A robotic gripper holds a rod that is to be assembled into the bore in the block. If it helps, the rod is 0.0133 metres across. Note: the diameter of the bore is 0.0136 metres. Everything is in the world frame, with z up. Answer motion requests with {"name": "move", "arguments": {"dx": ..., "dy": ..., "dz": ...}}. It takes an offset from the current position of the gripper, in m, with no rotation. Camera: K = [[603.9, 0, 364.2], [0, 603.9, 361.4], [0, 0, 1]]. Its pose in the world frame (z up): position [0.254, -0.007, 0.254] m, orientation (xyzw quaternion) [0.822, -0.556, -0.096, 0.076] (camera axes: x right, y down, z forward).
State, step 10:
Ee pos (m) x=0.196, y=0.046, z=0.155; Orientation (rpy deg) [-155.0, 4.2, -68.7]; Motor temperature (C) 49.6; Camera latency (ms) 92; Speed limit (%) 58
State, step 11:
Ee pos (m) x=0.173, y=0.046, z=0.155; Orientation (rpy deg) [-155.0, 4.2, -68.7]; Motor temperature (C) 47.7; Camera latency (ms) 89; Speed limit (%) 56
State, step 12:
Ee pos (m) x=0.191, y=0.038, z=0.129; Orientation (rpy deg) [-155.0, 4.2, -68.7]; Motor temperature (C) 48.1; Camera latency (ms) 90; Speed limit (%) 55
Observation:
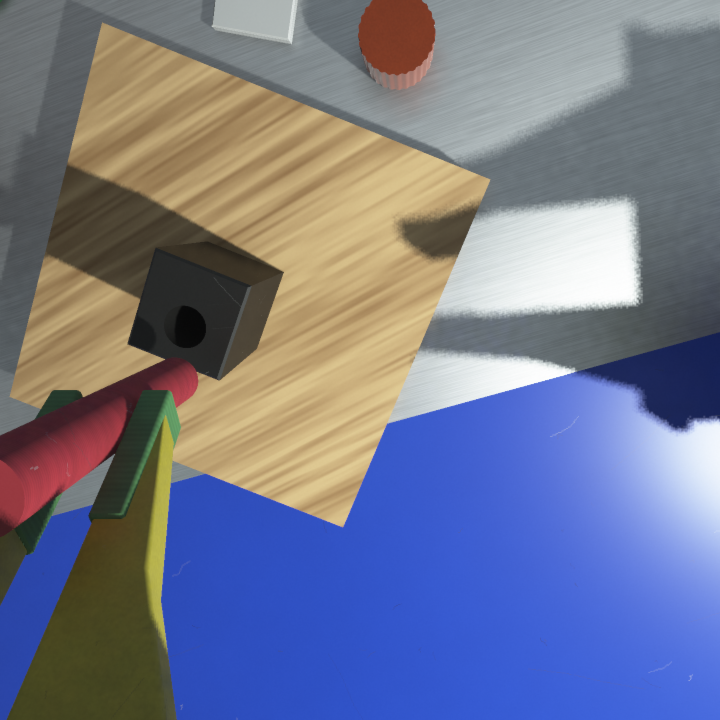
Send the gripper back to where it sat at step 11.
{"name": "move", "arguments": {"dx": -0.018, "dy": 0.008, "dz": 0.026}}
